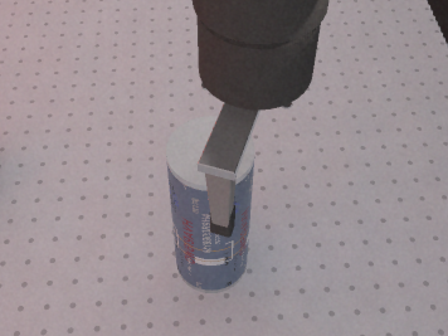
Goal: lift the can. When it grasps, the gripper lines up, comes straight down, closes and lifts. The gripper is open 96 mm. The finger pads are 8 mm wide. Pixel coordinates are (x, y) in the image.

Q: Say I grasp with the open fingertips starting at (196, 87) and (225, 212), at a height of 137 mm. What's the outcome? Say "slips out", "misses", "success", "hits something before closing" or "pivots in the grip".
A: misses
